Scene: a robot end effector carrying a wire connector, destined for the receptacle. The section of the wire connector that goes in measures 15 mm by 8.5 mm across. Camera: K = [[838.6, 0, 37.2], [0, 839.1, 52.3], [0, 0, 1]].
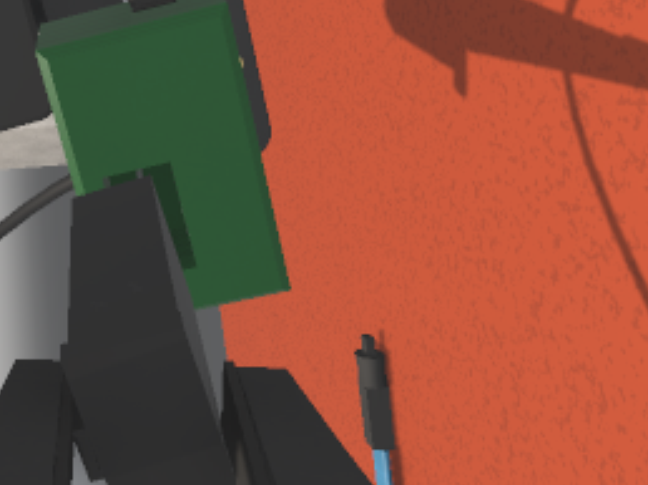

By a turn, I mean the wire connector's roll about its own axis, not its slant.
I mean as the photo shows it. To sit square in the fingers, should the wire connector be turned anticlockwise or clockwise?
clockwise
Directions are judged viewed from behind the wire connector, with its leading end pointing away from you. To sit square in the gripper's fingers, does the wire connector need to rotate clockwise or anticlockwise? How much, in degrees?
18° clockwise
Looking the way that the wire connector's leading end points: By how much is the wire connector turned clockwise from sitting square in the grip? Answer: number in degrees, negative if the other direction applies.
-18
